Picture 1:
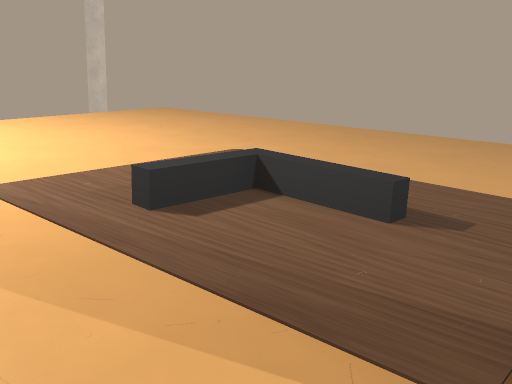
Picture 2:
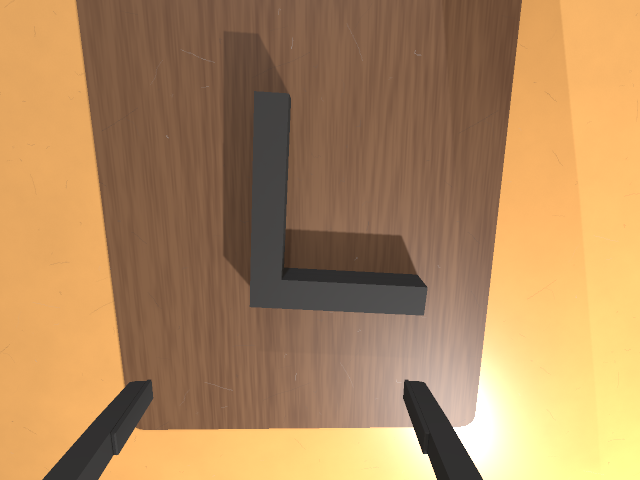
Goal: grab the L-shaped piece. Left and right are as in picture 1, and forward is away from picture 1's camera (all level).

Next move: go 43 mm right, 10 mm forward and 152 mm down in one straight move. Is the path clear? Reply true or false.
true
